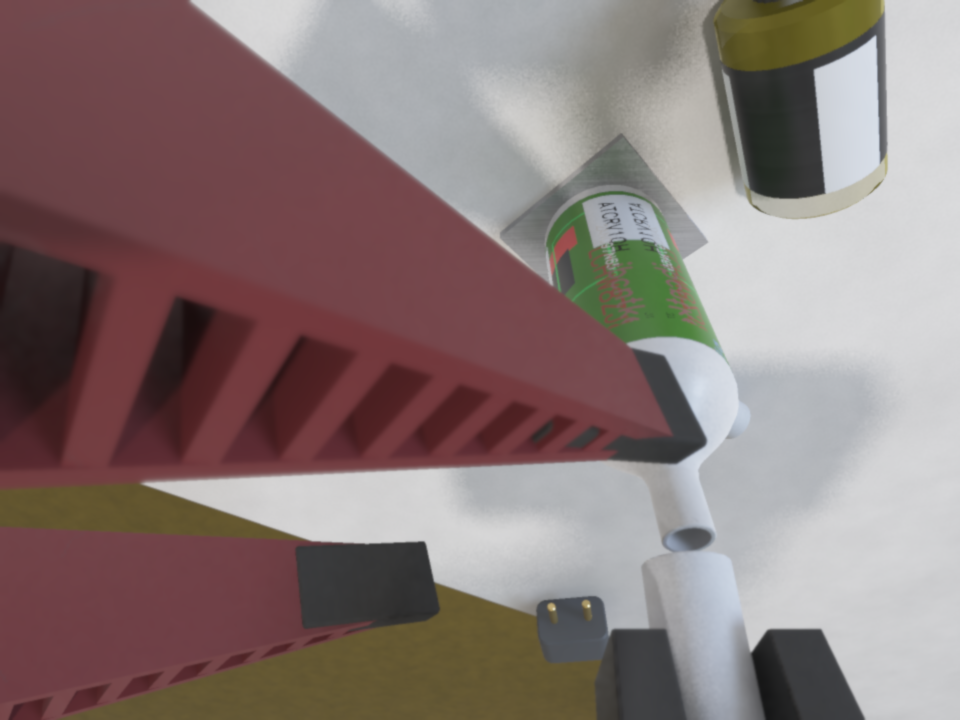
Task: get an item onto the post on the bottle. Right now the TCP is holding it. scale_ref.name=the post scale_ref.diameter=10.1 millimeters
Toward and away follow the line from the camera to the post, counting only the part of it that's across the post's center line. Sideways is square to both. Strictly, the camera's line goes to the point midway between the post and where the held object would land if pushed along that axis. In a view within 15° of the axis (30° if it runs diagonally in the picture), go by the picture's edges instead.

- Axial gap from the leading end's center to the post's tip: 0.0040 m
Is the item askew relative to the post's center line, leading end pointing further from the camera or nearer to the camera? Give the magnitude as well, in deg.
12.8° nearer
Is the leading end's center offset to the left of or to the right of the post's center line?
Left
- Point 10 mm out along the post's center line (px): [703, 590]
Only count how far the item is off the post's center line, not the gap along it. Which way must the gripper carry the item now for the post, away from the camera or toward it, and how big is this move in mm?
Toward the camera, 0.8 mm.
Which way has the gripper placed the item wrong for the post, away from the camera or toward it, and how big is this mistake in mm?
Away from the camera, 0.8 mm.
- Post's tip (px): [689, 539]
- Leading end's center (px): [685, 563]
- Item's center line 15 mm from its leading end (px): [700, 652]
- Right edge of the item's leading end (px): [730, 559]
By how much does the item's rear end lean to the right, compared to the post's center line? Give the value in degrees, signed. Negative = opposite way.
-5.4
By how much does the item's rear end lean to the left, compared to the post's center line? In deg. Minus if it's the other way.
5.4
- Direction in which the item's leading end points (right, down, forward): [0.01, -0.83, 0.56]
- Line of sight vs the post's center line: 60.3°
